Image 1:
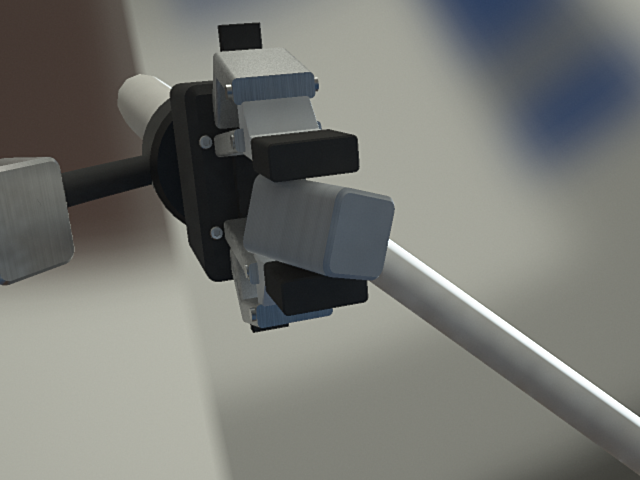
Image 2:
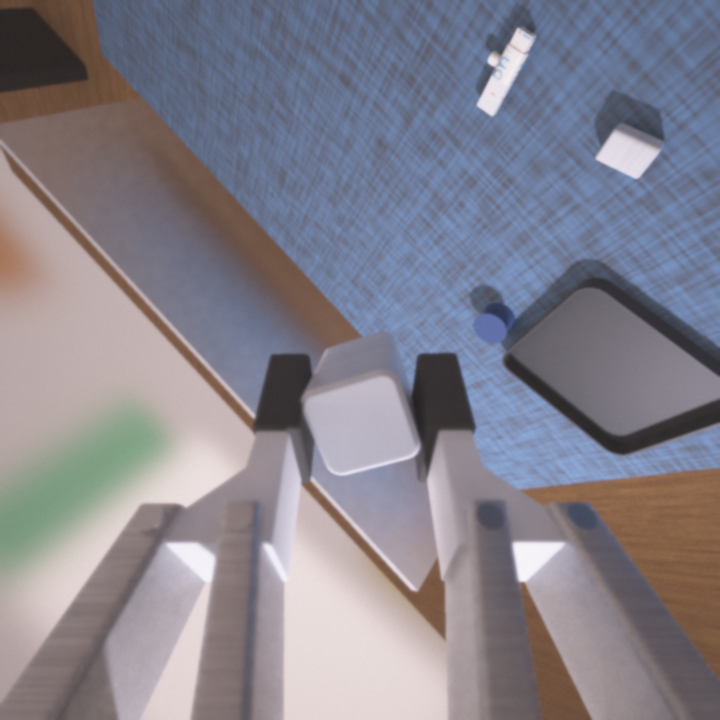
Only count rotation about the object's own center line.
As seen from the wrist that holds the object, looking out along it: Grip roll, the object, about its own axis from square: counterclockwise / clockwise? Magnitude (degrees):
Counterclockwise, 19°
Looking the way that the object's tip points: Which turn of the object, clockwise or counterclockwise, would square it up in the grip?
Clockwise
